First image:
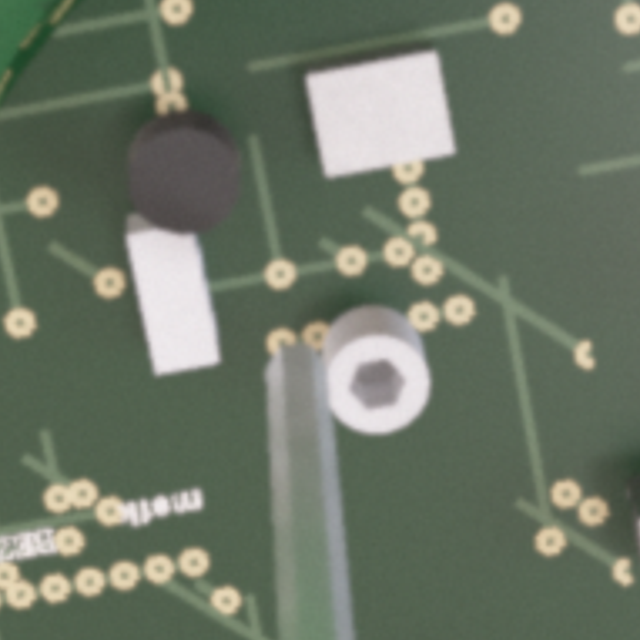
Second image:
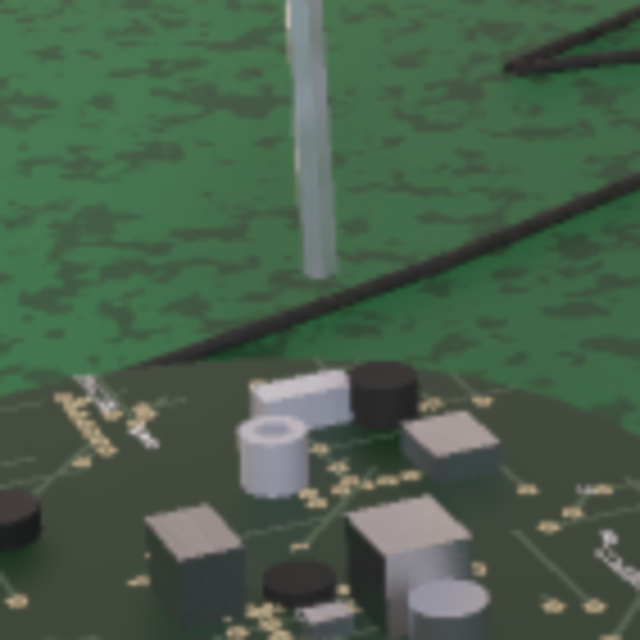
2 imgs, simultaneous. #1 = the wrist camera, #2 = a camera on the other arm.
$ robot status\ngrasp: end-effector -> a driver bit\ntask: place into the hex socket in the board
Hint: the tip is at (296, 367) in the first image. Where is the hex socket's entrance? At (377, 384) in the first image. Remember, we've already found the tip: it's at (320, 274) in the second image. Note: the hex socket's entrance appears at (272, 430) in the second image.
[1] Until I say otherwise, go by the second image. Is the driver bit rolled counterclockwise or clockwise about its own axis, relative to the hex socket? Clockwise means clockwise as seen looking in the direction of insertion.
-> clockwise
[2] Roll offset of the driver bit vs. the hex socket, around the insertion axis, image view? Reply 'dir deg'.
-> cw 9
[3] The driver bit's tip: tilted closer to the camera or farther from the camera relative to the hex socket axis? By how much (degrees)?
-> 0 deg
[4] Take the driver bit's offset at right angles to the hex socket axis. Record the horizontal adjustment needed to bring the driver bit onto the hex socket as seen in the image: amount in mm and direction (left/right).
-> 5.2 mm left
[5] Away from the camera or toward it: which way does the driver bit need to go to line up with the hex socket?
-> toward
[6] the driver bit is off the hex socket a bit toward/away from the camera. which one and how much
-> away, 6.3 mm
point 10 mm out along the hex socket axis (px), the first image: (387, 449)
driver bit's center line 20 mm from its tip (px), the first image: (307, 518)
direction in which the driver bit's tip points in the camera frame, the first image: [0.00, -0.25, 0.97]
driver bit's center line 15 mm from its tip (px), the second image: (310, 119)
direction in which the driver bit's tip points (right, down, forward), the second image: [0.07, 0.97, 0.23]
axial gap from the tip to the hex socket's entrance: 12.4 mm
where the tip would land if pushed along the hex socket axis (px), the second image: (326, 398)
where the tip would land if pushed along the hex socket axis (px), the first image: (289, 291)
